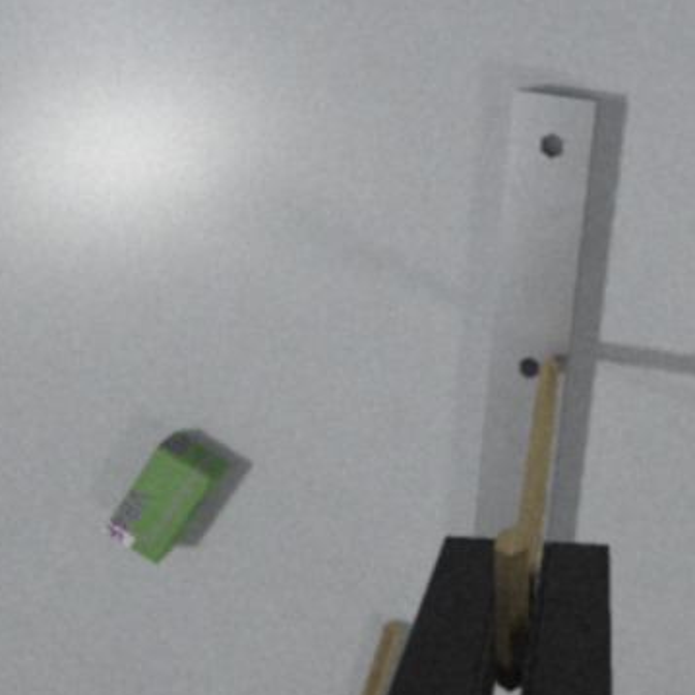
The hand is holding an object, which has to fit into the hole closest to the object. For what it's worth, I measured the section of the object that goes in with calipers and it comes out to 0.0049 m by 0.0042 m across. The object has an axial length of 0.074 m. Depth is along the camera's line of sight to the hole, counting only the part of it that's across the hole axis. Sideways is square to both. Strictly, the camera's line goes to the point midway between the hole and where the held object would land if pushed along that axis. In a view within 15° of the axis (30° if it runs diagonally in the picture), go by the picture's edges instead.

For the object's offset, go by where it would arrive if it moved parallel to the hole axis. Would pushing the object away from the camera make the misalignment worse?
No
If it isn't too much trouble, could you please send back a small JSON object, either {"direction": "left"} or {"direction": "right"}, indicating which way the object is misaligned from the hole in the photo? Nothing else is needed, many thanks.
{"direction": "right"}
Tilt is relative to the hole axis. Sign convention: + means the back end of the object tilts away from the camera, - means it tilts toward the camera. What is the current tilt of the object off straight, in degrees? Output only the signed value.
+10
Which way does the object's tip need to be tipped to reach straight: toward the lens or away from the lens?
Away from the lens, by 10°.
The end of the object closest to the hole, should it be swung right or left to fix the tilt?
It should be swung right.
